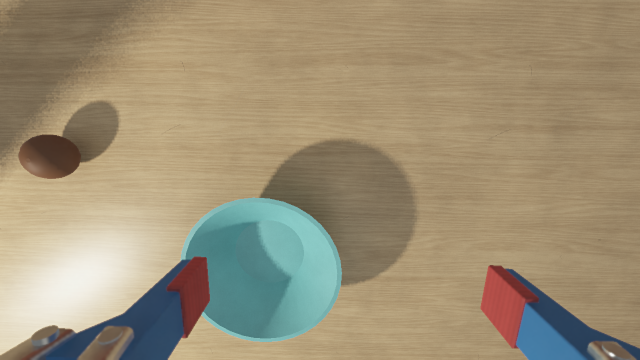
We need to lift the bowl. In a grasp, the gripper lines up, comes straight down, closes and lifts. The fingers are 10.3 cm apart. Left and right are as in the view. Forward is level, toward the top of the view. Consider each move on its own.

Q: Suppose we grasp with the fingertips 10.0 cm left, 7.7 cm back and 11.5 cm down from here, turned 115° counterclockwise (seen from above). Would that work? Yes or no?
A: No

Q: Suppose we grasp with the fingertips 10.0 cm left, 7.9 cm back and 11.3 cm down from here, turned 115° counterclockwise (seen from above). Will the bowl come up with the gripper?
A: No.
